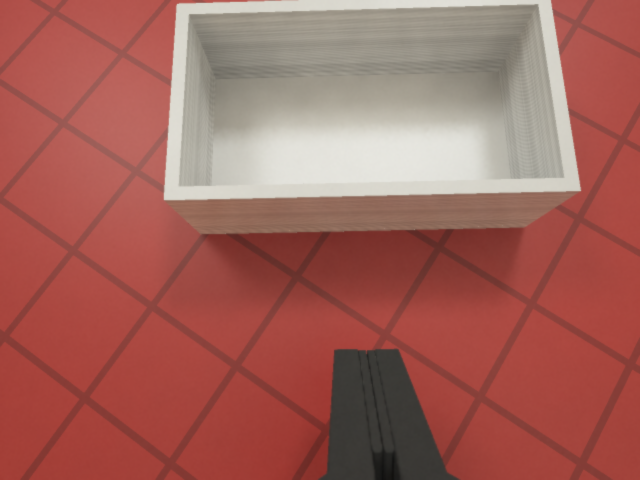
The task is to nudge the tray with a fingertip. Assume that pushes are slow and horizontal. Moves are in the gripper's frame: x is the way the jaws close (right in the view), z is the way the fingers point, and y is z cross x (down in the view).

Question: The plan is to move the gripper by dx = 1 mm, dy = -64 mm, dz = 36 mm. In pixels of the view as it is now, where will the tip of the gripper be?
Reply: (361, 134)

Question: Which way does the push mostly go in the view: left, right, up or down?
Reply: up

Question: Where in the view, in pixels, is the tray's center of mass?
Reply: (360, 129)

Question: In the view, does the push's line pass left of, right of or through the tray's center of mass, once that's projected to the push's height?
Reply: Through it

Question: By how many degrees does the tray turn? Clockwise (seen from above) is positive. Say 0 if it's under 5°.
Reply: 0
